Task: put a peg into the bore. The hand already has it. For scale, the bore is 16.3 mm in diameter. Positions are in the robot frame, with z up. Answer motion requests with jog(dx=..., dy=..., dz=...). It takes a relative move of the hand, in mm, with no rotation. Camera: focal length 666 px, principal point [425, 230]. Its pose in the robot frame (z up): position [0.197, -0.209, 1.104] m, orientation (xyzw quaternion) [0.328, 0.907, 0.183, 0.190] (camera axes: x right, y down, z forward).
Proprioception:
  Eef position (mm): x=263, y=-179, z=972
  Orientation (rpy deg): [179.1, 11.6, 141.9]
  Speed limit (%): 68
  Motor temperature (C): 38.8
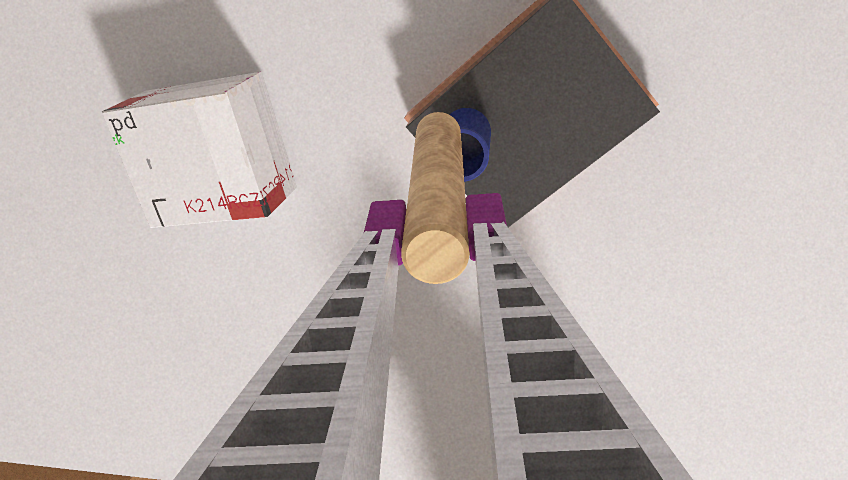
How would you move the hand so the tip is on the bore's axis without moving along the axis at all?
jog(dx=7, dy=15, dz=1)
